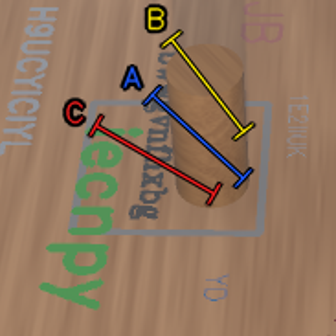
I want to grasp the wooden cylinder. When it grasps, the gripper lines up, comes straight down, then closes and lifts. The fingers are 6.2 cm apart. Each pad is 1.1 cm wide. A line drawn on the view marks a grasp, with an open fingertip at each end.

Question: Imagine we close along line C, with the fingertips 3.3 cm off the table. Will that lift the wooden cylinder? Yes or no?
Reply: No
